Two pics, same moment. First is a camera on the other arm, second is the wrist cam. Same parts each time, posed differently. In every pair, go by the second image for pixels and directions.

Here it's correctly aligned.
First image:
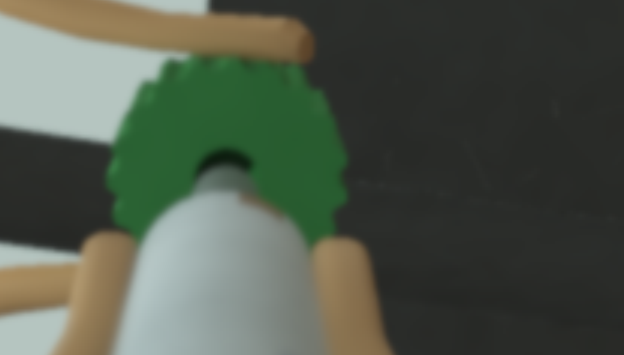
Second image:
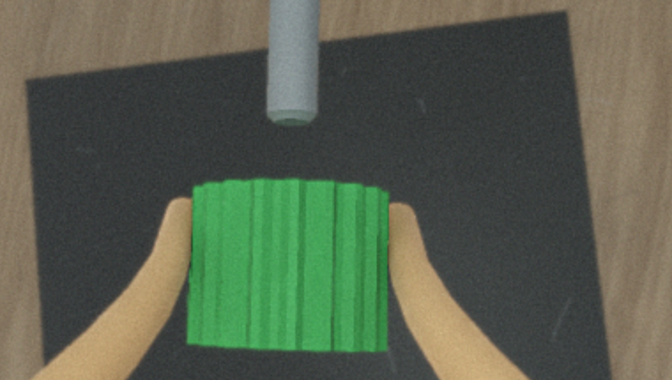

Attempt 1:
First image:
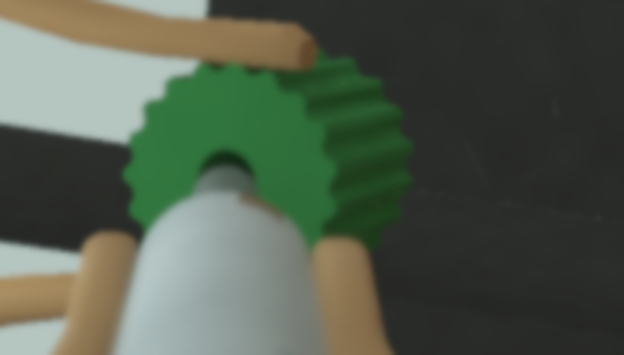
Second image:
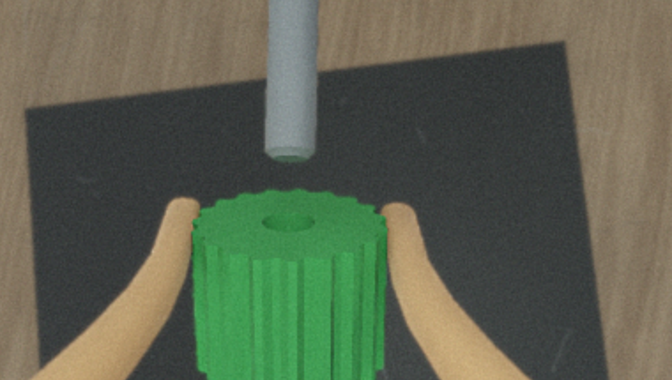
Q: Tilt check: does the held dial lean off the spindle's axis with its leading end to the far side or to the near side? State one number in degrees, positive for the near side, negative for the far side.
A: 29
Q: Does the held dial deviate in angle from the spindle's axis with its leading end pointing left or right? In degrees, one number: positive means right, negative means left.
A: -2

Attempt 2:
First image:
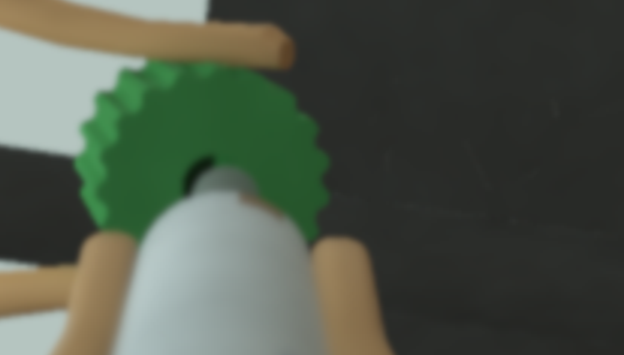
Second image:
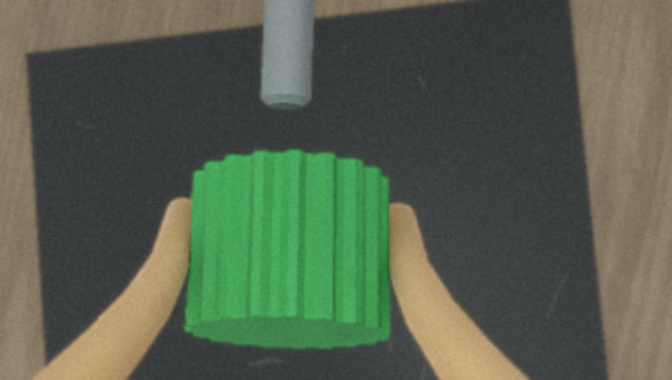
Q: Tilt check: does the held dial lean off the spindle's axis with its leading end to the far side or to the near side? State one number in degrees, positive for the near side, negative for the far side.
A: -12
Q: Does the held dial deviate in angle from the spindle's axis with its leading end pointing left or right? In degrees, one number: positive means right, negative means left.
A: -1
